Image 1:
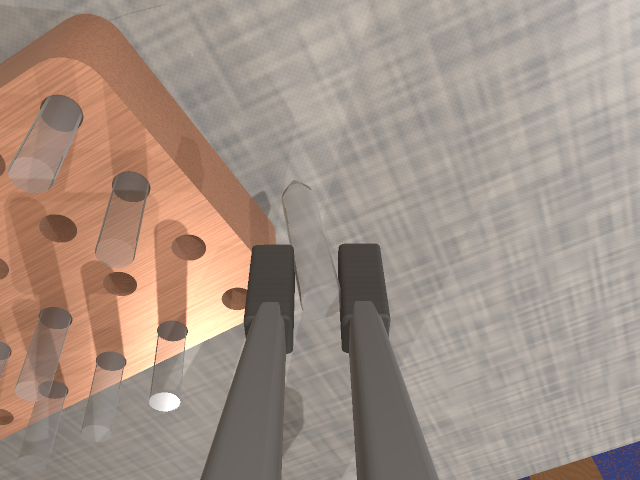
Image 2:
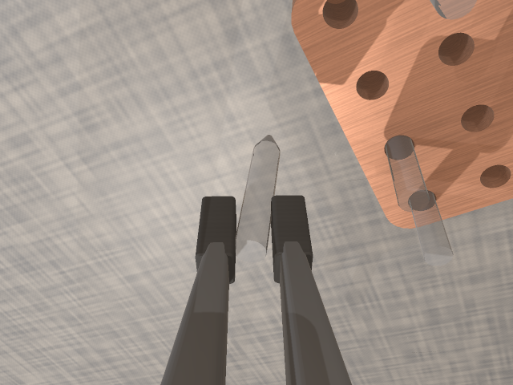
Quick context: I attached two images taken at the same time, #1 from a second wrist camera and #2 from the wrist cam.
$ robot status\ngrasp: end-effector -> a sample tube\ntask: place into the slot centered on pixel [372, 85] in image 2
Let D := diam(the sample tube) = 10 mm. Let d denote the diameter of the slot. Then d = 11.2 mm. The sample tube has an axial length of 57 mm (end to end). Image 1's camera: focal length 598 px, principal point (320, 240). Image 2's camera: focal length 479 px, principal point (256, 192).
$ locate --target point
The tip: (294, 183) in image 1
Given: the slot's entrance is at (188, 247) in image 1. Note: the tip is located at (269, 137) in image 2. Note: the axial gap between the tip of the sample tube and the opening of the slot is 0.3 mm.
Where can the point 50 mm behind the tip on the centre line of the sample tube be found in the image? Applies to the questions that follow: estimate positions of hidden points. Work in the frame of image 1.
(317, 283)
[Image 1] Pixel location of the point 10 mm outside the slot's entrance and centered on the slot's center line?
(187, 267)
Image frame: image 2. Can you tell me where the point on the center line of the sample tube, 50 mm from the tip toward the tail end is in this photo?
(252, 233)
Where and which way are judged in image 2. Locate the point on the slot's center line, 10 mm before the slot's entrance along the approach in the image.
(375, 99)
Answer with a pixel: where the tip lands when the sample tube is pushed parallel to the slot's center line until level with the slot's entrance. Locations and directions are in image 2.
(269, 137)
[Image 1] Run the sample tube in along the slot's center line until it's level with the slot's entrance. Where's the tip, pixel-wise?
(294, 183)
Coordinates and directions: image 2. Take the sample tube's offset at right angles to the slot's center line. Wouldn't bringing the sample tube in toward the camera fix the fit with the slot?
Yes
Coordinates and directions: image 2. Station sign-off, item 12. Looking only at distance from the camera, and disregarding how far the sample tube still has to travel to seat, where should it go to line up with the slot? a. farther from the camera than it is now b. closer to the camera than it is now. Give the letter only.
b
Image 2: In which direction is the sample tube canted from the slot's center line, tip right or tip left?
right
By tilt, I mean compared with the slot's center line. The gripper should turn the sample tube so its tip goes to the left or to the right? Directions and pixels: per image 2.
So the tip goes to the left.
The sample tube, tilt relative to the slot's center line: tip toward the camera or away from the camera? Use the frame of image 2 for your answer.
toward
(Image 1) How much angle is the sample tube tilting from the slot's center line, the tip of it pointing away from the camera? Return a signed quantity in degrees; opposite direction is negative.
4
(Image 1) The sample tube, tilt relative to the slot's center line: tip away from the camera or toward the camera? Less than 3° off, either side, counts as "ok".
away
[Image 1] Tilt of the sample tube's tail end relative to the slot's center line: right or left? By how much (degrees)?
right, 2°
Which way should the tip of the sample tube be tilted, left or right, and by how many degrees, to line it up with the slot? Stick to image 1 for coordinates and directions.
Right, 2 degrees
